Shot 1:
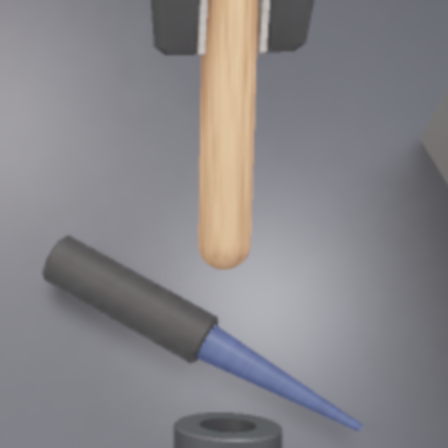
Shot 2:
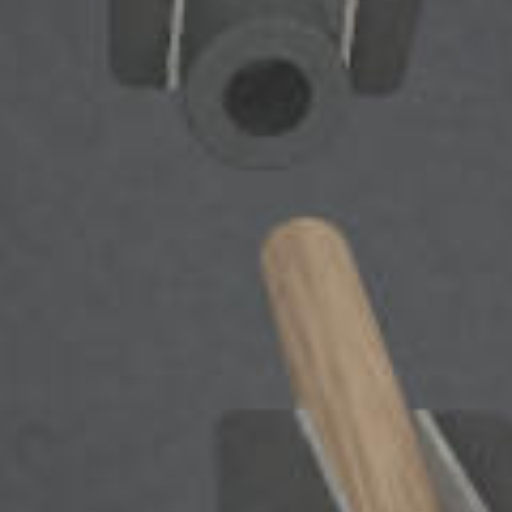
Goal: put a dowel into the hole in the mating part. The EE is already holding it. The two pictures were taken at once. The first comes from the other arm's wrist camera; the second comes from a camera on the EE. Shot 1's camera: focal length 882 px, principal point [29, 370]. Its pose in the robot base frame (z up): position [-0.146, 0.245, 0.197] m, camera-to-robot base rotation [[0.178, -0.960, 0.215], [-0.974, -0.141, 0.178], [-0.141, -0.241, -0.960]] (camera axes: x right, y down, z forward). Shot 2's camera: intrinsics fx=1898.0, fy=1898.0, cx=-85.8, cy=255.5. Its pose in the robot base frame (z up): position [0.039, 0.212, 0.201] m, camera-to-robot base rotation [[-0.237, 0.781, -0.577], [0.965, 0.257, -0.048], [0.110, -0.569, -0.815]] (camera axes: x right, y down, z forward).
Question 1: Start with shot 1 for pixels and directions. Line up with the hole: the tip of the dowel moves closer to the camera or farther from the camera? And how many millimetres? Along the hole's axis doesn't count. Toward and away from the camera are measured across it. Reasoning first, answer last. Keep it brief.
Shot 1: tip at [224, 269], hole at [227, 425]
Shot 2: tip at [299, 242], hole at [267, 98]
Let g be the gap along the axis, d the offset away from shot 1's camera, and s the offset to the right in shot 1
s ≈ -1.6 mm
In shot 1 it looks 28.2 mm out along the axis: 0.97 g + 0.26 d = 28.2
In shot 2 it looks 15.6 mm out along the axis: 0.42 g + 0.78 d - 0.46 s = 15.6
Solving: g = 28.0 mm, d = 4.0 mm
So: Closer, 4.0 mm
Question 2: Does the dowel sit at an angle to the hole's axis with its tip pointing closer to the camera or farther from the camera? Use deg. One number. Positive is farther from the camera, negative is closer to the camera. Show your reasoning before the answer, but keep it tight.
If it were straight, the dowel would be seen about 85° from end-on
It's seen about 83° from end-on
Its back end leans 85 - 83 = 2° closer to the camera, so its tip points farther from the camera
So: 2
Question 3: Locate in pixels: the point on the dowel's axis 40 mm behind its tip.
[229, 36]
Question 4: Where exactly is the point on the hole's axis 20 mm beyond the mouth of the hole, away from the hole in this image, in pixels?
[231, 317]
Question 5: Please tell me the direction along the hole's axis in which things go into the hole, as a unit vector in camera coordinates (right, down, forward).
[0.01, 0.98, 0.20]
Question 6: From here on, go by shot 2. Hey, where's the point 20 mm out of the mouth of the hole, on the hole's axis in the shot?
[287, 173]
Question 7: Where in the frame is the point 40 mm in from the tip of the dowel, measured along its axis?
[364, 451]
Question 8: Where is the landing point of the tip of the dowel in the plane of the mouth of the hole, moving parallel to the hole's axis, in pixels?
[270, 129]
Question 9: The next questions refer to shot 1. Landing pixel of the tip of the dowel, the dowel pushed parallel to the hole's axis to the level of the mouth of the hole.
[219, 419]
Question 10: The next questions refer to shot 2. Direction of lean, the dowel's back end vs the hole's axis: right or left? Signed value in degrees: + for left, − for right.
-1
